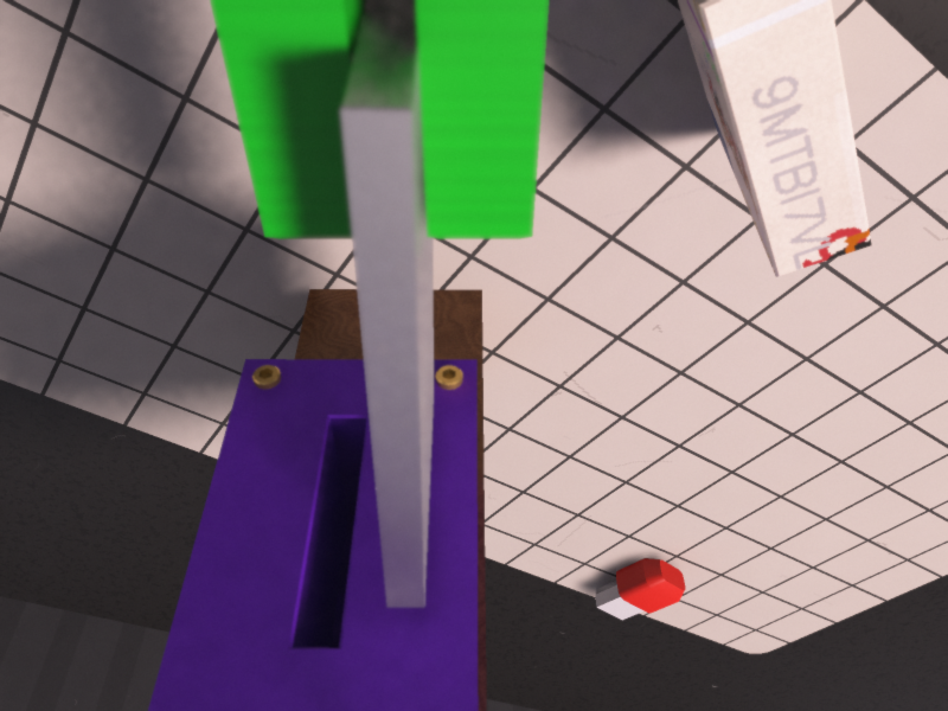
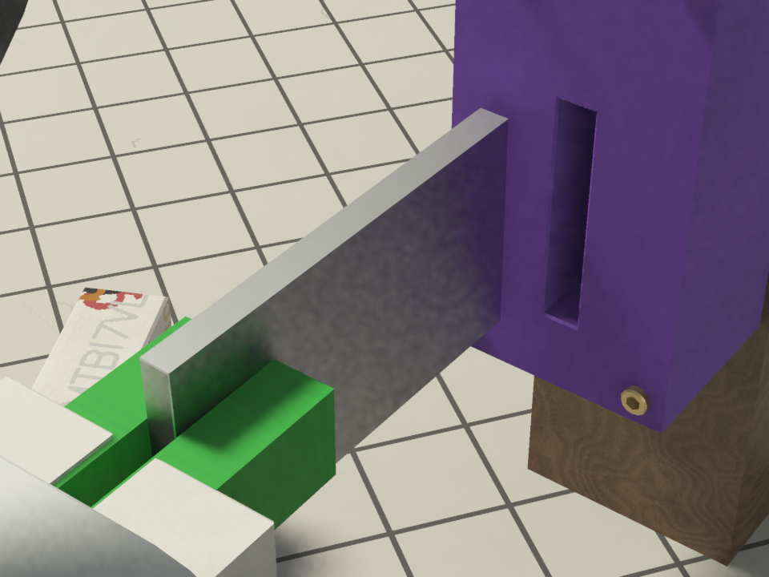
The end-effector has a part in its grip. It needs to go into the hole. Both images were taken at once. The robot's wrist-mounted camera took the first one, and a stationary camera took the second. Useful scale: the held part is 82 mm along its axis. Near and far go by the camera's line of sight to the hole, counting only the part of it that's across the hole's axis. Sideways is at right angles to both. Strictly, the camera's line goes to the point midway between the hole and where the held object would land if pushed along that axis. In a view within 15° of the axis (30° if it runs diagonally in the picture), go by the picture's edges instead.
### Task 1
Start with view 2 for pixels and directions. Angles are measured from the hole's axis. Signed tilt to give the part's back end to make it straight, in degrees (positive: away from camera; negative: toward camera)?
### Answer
-1.9°

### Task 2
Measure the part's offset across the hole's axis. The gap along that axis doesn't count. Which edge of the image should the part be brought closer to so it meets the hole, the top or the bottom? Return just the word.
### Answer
bottom

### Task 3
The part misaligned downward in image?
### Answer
No

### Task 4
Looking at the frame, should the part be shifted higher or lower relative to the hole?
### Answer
Lower

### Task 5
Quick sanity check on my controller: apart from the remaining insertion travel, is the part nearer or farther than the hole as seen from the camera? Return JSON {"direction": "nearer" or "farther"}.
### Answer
{"direction": "farther"}

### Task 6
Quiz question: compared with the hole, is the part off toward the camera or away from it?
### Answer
Away from it
